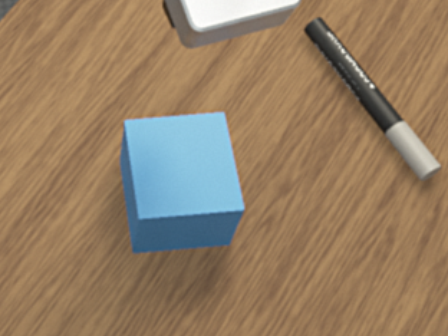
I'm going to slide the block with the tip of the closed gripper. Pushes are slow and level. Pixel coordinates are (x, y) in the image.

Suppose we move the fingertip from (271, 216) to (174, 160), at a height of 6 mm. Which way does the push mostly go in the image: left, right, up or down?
left

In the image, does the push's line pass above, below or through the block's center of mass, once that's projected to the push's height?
Above it

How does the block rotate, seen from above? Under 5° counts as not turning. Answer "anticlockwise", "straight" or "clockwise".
anticlockwise
